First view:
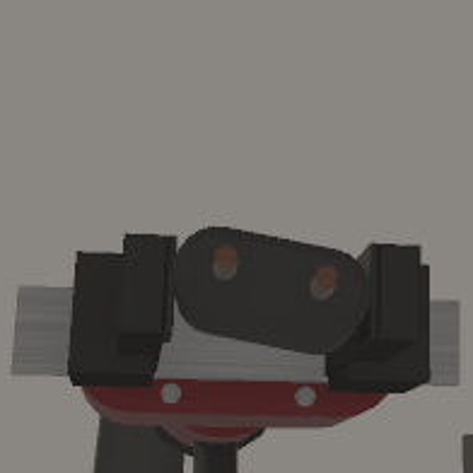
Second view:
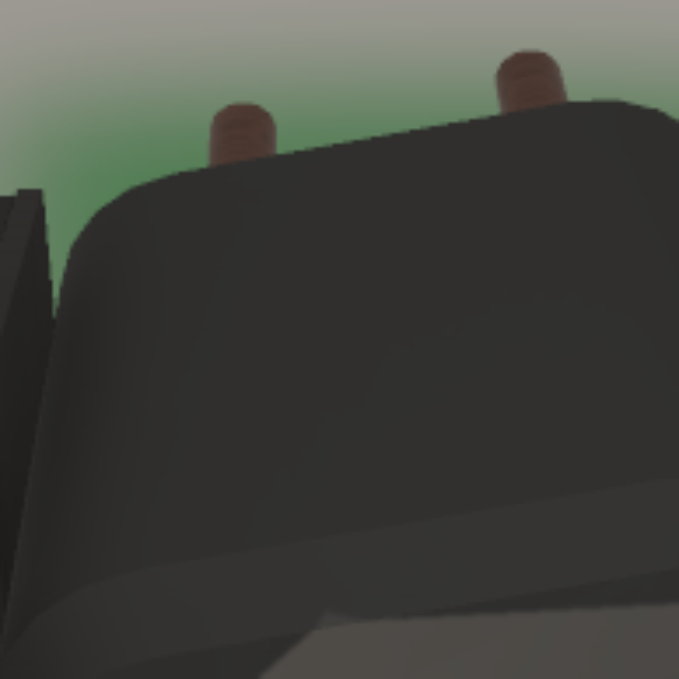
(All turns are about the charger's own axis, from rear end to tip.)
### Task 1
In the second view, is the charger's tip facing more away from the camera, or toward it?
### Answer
away
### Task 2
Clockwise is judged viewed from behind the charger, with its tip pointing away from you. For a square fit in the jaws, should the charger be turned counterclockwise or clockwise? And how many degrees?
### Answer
clockwise, 10°
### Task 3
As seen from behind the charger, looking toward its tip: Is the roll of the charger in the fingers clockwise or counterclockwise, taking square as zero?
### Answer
counterclockwise
